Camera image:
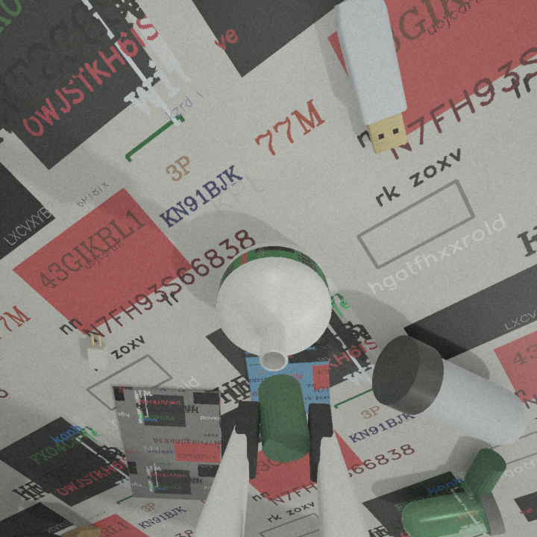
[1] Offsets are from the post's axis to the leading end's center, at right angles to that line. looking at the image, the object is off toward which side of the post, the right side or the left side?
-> the right side
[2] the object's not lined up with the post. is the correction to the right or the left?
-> to the left
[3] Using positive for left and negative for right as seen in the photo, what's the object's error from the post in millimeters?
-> -2.0 mm
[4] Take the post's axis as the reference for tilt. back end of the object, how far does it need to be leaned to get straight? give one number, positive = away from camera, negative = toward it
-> -4°
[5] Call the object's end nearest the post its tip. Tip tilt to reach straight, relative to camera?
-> 4° away from the camera.
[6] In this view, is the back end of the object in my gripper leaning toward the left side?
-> No
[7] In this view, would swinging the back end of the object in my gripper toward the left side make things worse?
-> No
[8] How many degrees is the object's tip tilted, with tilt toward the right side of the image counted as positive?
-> -5°
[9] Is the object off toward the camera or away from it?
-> away
